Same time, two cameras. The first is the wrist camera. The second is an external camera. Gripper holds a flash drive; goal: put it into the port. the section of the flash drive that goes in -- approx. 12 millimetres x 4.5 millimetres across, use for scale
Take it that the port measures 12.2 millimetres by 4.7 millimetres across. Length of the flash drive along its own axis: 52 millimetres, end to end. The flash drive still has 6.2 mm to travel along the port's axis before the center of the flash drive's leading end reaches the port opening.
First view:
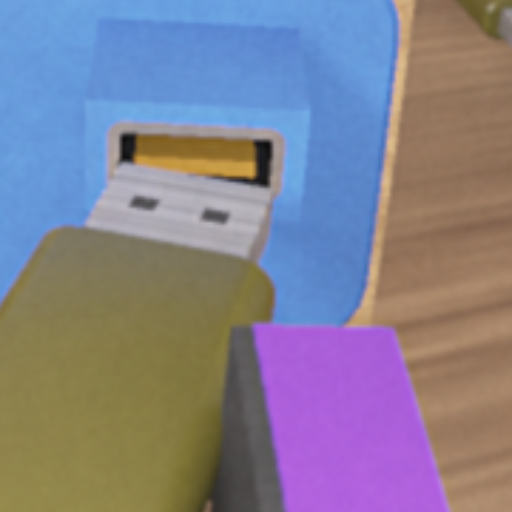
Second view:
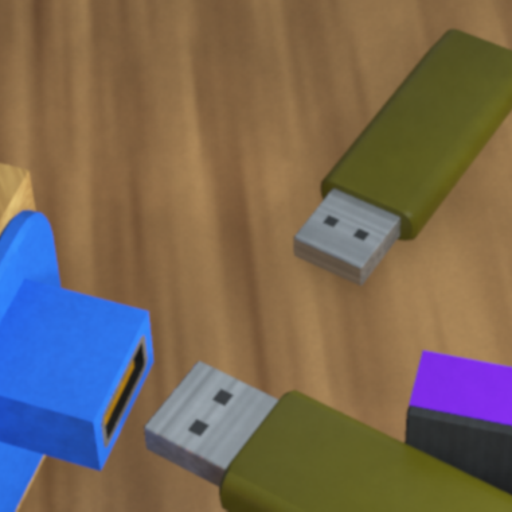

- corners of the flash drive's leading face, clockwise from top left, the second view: [198, 358], [200, 382], [144, 449], [142, 426]
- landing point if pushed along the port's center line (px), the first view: [195, 161]
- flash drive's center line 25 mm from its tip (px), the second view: [351, 495]
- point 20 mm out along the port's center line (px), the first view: [194, 300]
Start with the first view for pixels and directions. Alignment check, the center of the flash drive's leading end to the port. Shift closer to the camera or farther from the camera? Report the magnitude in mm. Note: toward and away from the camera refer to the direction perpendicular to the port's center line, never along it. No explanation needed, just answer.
0.0 mm
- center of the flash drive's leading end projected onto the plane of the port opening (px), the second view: [124, 390]
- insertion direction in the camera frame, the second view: [-0.93, -0.23, 0.30]
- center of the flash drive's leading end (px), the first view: [195, 200]
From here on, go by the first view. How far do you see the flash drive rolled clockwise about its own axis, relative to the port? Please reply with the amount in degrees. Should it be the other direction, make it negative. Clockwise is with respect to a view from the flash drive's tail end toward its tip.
1
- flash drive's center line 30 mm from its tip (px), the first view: [80, 435]
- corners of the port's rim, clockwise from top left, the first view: [119, 131], [274, 139], [269, 191], [118, 183]
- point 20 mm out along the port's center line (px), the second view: [280, 434]
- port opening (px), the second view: [124, 390]
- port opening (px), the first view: [195, 161]
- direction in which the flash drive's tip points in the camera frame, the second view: [-0.82, -0.37, 0.43]
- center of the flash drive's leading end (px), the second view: [171, 403]
